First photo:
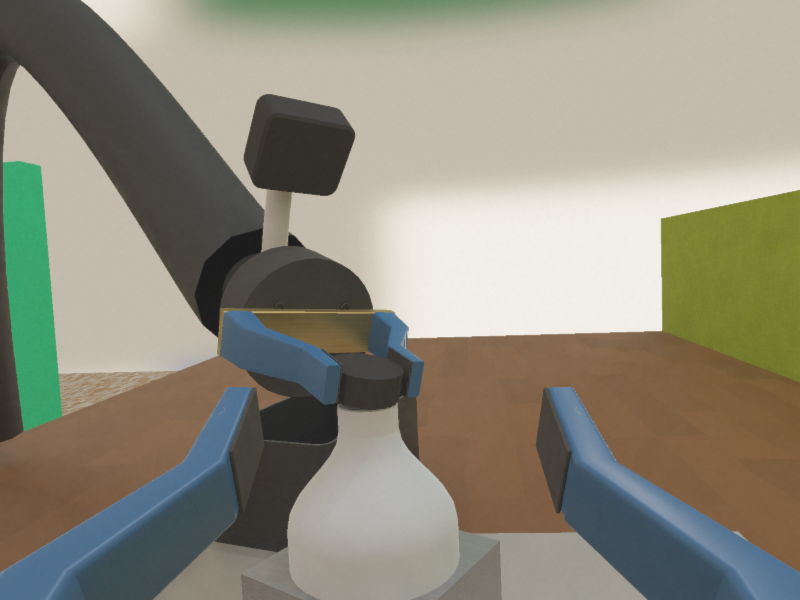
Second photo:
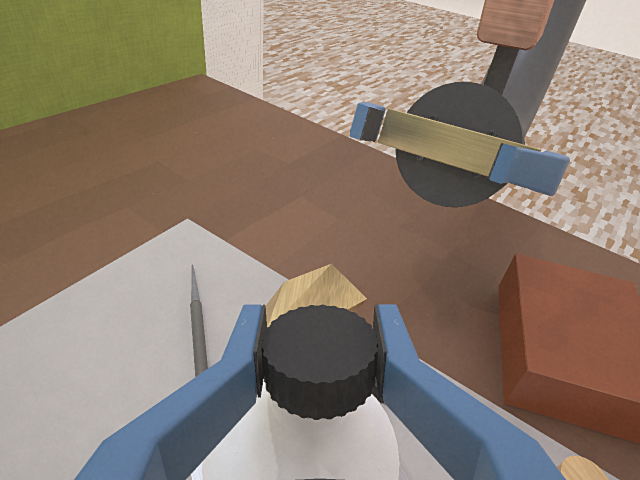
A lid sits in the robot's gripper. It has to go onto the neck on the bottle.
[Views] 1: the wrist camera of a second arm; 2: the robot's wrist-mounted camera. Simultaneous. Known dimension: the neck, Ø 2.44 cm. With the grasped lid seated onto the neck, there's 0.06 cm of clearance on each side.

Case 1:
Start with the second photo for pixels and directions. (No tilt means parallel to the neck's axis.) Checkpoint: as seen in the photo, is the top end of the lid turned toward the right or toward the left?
left

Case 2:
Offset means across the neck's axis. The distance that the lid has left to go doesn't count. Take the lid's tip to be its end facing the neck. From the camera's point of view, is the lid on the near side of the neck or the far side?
The near side.

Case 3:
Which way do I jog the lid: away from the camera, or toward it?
away

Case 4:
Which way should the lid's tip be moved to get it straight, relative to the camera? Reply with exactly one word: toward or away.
away

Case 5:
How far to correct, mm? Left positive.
1.7 mm

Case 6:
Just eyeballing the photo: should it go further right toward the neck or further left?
It should go further left.
